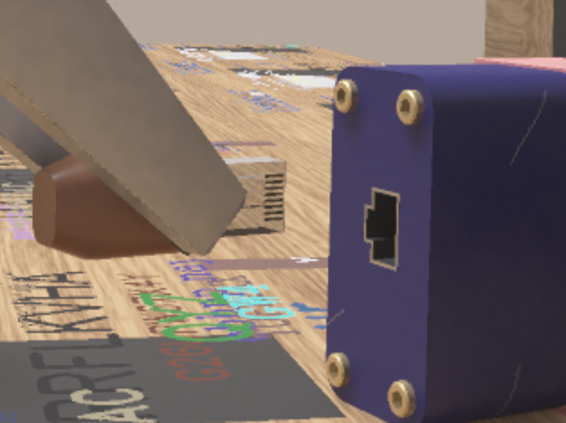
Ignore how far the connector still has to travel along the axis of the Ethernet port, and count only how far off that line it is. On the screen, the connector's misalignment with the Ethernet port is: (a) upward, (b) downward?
(a) upward
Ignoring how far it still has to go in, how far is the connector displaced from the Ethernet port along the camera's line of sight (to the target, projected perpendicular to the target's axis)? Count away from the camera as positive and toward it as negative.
-1.5 mm
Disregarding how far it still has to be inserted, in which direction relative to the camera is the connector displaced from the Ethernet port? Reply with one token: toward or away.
toward
